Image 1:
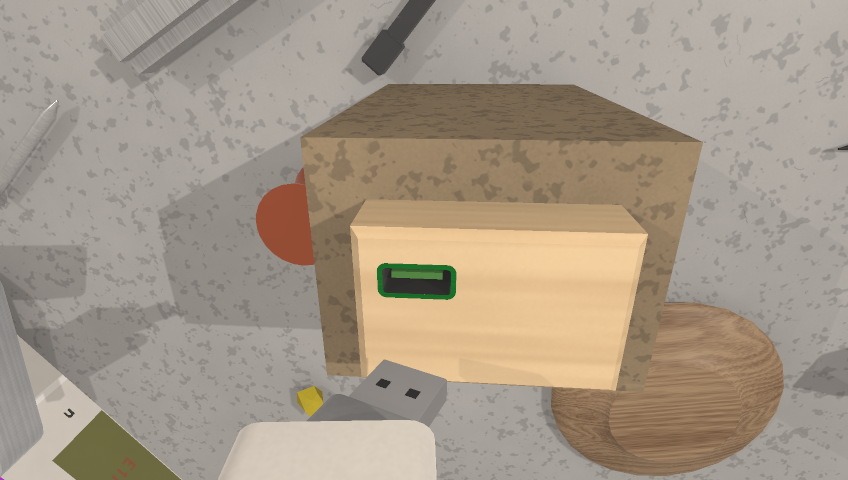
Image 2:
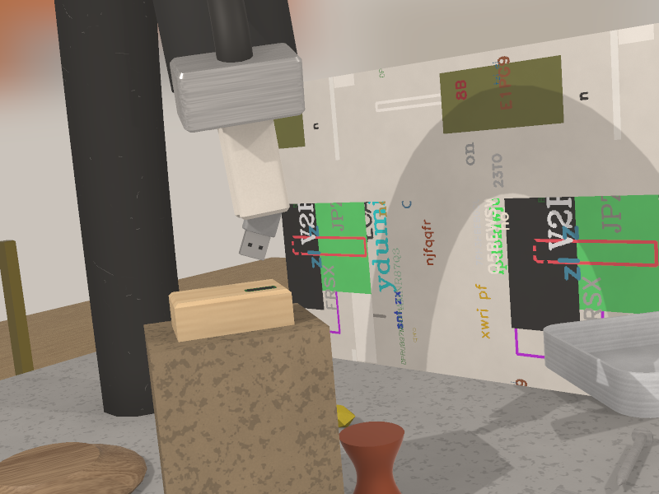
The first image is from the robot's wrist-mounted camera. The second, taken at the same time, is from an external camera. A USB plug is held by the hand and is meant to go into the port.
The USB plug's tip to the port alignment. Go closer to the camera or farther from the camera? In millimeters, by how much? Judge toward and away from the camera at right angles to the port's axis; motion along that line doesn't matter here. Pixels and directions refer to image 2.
10.7 mm closer
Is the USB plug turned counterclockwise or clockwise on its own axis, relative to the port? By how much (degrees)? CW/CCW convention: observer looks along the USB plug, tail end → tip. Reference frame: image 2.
0°
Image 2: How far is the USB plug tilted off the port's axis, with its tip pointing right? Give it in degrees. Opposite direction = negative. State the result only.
-22
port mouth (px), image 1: (416, 281)
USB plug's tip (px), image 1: (414, 378)
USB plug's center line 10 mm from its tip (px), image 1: (384, 417)
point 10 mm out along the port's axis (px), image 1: (410, 310)
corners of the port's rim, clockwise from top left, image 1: (381, 267), (451, 270), (450, 295), (383, 292)
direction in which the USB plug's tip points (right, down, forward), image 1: [0.45, -0.33, 0.83]
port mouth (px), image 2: (260, 288)
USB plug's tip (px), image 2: (251, 257)
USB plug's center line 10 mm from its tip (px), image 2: (257, 236)
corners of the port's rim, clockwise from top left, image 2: (245, 289), (272, 286), (275, 287), (247, 291)
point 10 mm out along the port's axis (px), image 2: (258, 267)
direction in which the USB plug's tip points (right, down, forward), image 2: [-0.28, 0.96, 0.05]
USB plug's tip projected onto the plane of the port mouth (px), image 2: (254, 285)
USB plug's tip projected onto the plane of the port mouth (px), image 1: (422, 331)
